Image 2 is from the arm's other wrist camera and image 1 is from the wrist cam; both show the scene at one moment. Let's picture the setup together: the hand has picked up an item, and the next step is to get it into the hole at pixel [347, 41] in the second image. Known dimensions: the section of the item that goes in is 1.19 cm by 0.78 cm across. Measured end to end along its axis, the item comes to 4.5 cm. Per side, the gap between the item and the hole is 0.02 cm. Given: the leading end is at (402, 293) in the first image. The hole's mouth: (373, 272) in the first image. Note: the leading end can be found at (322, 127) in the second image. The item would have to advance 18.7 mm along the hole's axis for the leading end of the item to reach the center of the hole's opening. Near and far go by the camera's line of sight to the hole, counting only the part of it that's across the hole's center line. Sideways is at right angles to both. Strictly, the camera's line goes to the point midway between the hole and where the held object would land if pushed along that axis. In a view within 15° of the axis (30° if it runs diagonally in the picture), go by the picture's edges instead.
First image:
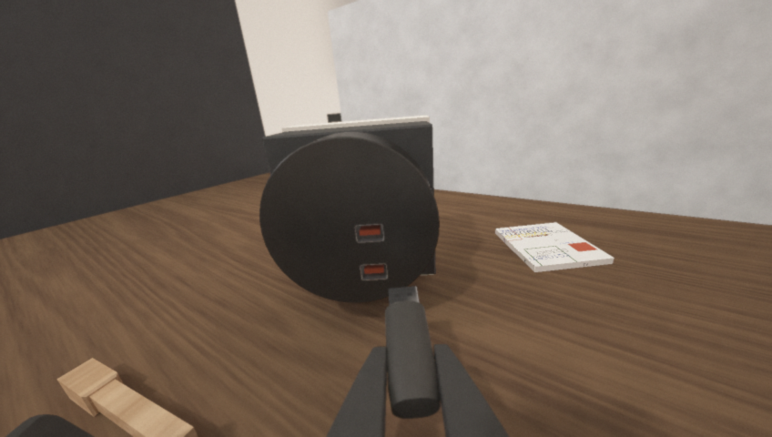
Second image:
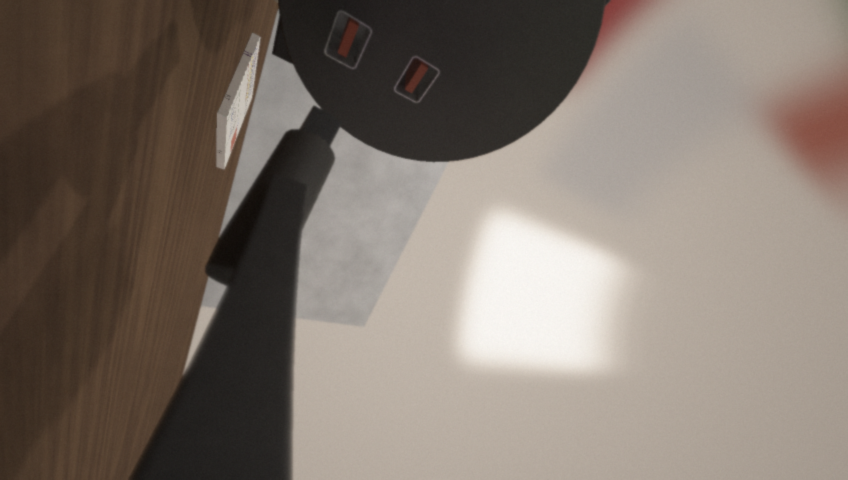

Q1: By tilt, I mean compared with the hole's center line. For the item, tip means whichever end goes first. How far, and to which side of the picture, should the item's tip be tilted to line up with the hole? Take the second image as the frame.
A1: 10.8° to the left
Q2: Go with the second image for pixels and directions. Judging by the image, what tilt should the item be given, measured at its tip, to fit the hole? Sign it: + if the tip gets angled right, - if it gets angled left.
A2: -10.8°
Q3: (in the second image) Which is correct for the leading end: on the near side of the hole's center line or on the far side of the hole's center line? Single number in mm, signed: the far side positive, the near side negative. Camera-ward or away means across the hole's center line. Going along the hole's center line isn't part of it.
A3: +13.7
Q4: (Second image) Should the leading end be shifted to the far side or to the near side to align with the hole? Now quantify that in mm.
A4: Near side, 13.7 mm
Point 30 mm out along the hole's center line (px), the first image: (368, 313)
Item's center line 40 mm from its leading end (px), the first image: (413, 391)
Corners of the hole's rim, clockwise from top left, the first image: (360, 265), (385, 264), (387, 278), (362, 279)
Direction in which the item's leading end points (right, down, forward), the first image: [-0.06, -0.52, 0.85]
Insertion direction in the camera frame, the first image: [0.01, -0.36, 0.93]
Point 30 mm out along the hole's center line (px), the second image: (330, 122)
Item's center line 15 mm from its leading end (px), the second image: (299, 168)
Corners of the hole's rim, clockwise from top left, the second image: (339, 10), (371, 29), (354, 68), (324, 53)
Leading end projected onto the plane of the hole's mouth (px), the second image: (332, 82)
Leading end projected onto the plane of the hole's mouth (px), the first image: (401, 269)
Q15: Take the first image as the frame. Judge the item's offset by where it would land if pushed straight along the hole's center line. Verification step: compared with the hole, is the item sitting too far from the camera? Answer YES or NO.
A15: NO
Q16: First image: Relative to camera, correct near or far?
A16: Far
